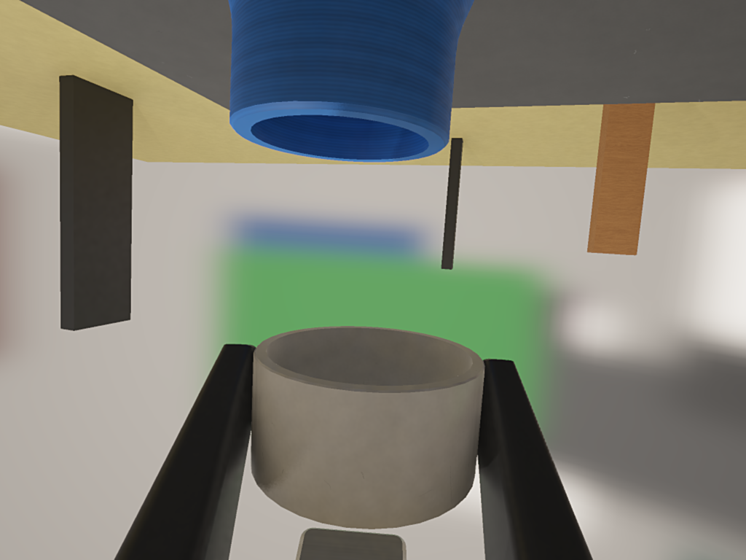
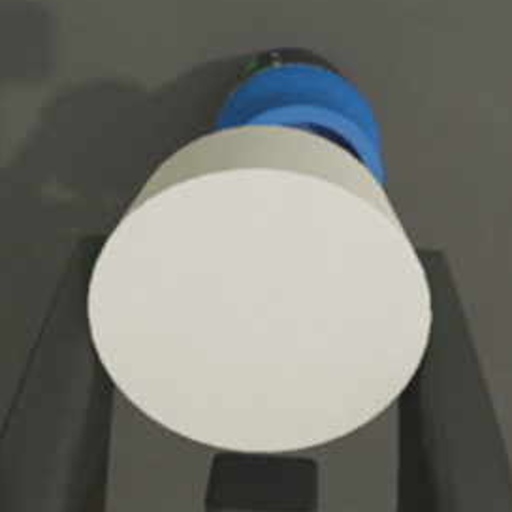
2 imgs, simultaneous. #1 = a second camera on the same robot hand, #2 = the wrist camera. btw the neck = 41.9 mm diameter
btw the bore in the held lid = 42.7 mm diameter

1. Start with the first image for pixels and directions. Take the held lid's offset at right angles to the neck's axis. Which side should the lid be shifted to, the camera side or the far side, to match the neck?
The camera side, 2.2 mm.
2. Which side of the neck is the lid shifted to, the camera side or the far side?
The far side, 2.2 mm.
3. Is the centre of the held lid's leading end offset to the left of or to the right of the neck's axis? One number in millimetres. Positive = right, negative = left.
8.3
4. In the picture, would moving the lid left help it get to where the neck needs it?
Yes
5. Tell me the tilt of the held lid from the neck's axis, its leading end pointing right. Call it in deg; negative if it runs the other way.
-0.3
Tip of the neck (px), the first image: (341, 141)
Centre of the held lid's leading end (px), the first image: (369, 349)
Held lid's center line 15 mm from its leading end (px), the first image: (365, 417)
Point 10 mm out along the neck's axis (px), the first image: (338, 193)
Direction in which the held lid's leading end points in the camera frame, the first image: [0.06, -0.99, -0.10]
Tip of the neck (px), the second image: (299, 189)
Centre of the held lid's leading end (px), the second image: (262, 258)
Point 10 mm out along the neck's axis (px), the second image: (301, 204)
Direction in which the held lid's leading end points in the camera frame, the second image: [0.02, -0.28, 0.96]
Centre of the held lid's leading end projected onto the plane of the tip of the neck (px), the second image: (266, 178)
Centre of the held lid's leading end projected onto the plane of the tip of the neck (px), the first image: (382, 147)
